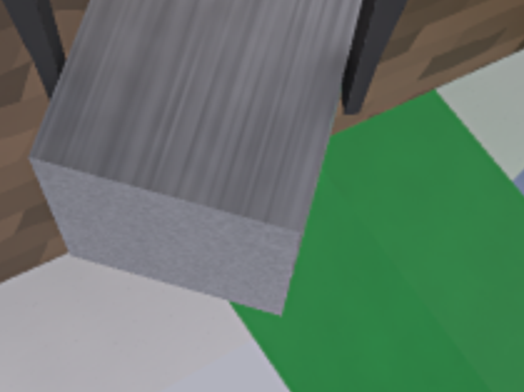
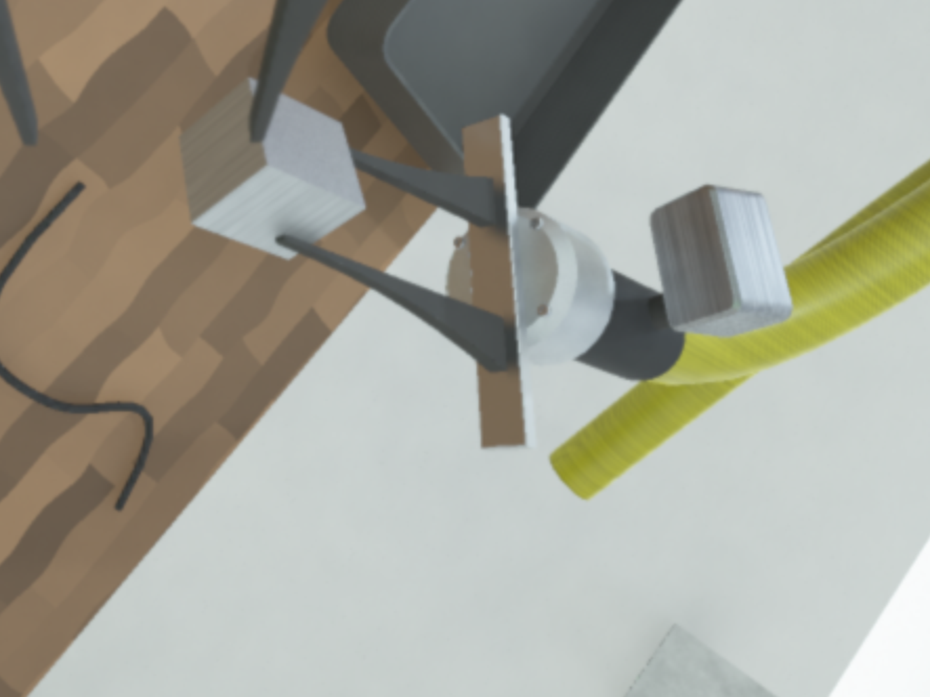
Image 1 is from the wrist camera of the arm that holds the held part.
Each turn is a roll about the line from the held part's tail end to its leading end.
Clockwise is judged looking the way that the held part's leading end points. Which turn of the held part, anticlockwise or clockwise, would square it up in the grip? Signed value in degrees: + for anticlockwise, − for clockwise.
17
